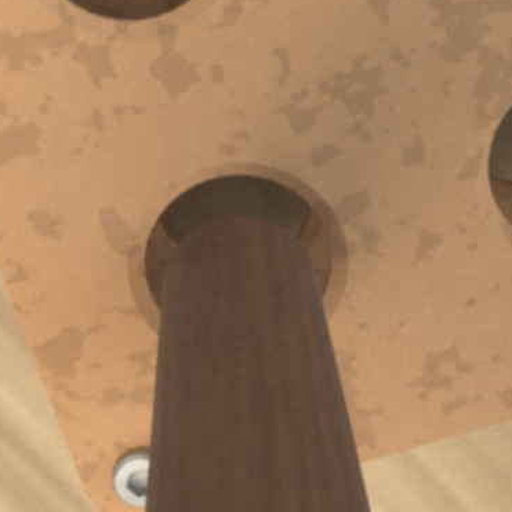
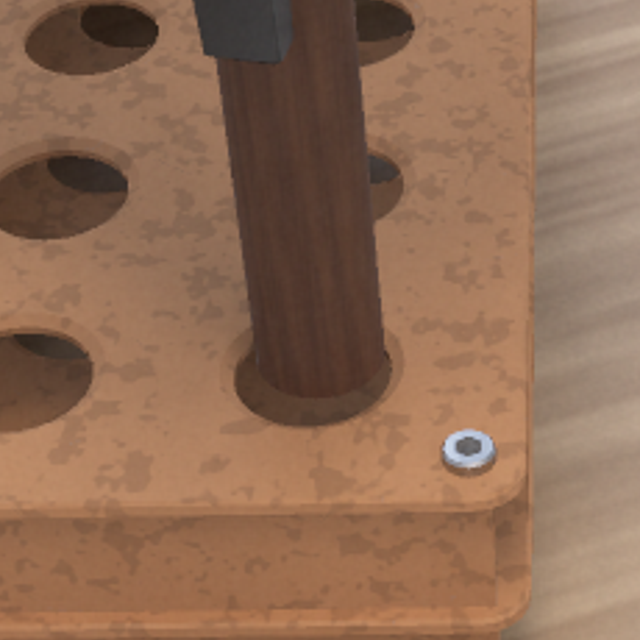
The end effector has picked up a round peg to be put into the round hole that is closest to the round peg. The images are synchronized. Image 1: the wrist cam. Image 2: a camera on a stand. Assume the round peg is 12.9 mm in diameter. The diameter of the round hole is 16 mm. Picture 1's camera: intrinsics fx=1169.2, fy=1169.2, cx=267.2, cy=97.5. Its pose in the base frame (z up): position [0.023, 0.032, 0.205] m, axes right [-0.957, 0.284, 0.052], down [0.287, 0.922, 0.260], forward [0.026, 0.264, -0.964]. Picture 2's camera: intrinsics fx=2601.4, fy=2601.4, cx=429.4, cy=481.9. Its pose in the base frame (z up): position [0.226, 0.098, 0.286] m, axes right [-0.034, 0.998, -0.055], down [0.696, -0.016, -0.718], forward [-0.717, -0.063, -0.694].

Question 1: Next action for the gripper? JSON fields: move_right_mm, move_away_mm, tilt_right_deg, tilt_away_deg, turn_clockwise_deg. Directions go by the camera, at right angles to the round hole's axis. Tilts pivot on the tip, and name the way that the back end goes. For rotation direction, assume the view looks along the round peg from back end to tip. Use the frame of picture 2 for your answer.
{"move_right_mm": -1.0, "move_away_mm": 0.4, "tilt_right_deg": 0, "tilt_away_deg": 0, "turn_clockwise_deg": 0}

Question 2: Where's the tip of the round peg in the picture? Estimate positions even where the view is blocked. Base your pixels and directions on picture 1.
(240, 287)

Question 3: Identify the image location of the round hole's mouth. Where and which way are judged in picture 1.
(238, 267)

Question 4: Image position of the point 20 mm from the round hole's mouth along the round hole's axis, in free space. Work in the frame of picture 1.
(246, 385)

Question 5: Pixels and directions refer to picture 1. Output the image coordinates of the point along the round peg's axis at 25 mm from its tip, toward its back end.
(252, 453)

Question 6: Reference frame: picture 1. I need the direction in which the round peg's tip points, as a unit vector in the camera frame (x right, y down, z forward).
[-0.05, -0.26, 0.96]

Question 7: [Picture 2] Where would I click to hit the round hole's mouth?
(311, 366)

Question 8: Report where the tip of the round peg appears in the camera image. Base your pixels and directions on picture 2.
(320, 355)

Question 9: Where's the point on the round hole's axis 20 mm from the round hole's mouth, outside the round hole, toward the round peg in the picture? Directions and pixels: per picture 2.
(293, 209)

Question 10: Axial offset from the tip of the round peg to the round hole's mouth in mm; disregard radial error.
1.7 mm

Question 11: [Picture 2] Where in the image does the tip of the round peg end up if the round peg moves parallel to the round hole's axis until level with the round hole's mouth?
(322, 368)

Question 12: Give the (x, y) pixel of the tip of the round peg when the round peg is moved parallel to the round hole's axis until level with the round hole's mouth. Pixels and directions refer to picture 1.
(239, 279)

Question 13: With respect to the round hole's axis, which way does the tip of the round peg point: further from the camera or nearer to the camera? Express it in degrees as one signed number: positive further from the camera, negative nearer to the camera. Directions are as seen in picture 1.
0.0
